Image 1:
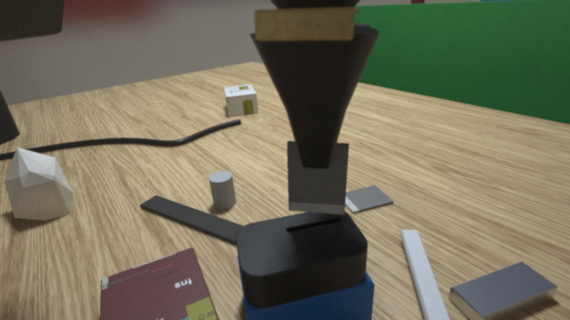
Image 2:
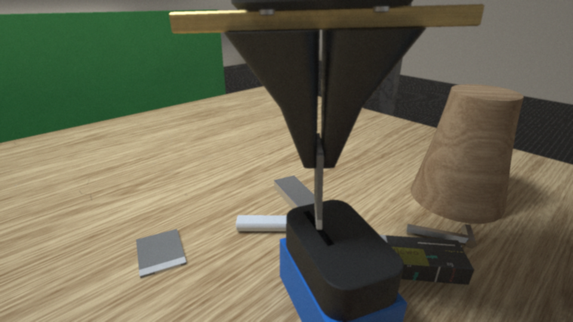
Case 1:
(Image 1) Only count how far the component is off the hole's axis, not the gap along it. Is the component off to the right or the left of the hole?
It's off to the right.
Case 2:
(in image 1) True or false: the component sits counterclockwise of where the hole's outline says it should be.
False.
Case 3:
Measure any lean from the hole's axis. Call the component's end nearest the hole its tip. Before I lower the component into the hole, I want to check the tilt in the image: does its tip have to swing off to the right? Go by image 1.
Yes
